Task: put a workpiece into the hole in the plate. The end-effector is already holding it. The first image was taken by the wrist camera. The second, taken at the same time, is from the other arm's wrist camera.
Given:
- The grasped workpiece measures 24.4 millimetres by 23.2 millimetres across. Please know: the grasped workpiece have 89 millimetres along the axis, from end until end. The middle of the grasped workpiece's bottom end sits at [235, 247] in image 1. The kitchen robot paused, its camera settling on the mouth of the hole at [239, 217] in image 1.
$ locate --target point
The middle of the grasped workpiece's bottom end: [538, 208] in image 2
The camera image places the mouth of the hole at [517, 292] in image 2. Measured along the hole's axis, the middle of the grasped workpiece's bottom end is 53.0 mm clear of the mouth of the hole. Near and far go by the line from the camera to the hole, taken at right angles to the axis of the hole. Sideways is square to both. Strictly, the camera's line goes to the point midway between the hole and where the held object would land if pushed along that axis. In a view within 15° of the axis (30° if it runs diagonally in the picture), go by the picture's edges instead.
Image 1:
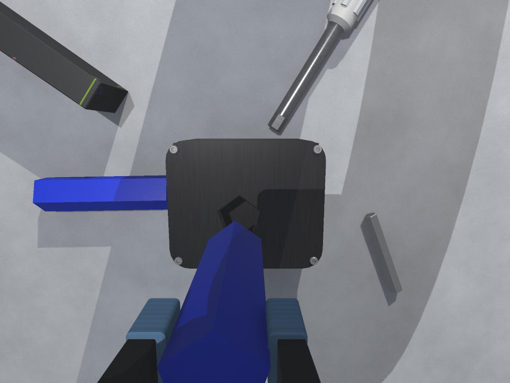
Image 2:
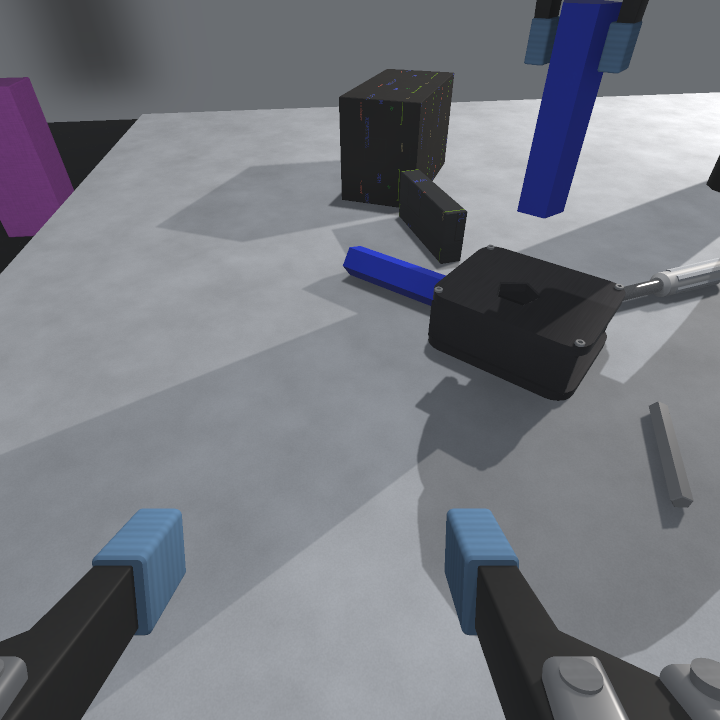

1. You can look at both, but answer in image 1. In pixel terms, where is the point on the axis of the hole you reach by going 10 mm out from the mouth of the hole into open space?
[238, 222]
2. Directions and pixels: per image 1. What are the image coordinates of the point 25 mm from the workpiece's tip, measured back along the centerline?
[232, 267]
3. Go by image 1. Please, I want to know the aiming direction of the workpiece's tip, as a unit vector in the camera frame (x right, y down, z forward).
[0.00, -0.18, 0.98]
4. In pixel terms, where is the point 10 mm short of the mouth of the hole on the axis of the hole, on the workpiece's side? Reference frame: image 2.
[521, 277]
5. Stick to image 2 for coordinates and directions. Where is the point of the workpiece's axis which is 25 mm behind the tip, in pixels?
[550, 160]
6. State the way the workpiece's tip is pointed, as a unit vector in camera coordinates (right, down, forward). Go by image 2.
[0.01, 0.76, 0.65]
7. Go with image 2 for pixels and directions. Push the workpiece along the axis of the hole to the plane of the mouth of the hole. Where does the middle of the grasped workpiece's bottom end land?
[517, 292]
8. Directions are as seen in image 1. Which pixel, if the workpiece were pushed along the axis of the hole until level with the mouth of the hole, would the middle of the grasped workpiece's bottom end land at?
[239, 218]
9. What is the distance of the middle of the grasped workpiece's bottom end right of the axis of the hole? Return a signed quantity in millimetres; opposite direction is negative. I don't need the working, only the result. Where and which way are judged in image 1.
0
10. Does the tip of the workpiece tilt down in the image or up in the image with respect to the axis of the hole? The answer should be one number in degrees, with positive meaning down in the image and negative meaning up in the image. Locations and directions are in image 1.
0
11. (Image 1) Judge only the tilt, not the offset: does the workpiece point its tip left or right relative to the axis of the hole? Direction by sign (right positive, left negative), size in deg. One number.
0
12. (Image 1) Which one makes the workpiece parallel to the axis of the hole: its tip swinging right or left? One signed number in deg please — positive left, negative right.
0
